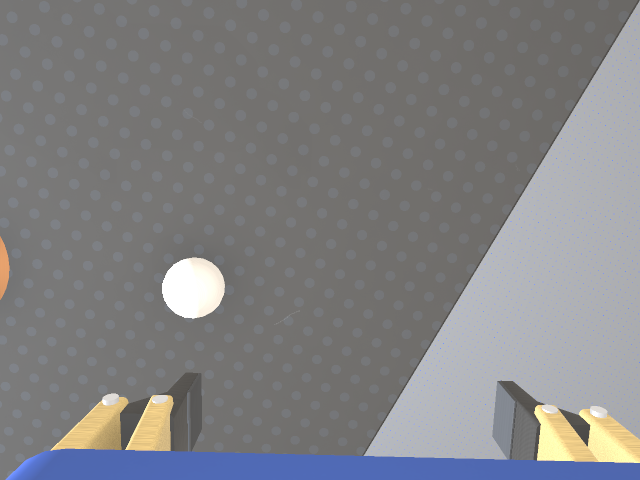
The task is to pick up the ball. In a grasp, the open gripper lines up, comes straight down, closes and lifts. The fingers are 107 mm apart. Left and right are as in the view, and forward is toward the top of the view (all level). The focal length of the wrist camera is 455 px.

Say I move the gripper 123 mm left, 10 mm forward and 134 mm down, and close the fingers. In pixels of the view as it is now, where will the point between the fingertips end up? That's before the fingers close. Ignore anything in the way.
(147, 286)

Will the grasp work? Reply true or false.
true

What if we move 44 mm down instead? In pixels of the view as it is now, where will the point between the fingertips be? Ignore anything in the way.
(342, 356)

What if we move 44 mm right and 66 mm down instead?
(426, 339)

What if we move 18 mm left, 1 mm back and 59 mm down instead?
(304, 346)

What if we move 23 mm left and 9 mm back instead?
(285, 426)

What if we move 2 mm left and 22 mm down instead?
(341, 378)

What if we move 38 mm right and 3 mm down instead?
(449, 401)

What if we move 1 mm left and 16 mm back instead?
(346, 445)

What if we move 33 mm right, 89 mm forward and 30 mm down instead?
(428, 160)
